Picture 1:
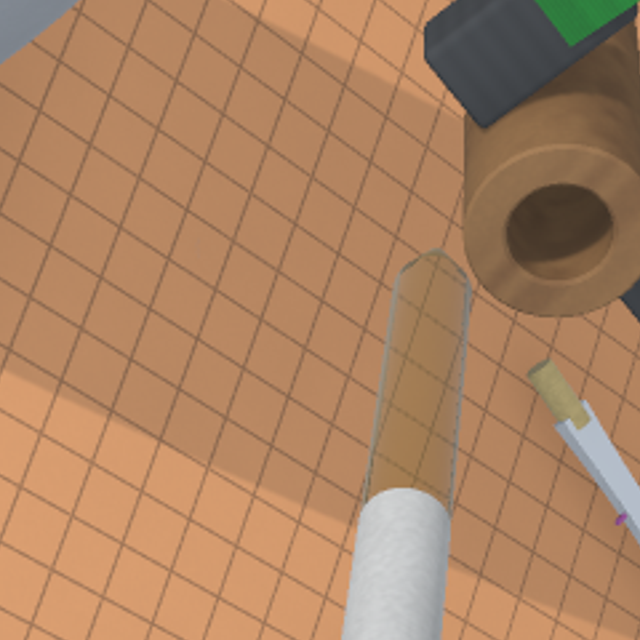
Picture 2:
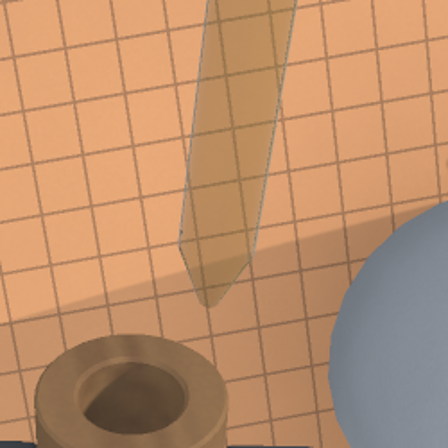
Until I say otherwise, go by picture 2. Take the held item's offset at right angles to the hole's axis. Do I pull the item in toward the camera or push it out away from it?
Pull it in toward the camera, 10.4 mm.
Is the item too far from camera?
Yes
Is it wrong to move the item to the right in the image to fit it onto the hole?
Yes
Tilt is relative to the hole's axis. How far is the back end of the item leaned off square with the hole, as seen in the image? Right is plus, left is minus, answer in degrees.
4°
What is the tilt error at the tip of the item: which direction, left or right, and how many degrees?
Left, 4°
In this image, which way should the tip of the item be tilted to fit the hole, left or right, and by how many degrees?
Right, 4 degrees
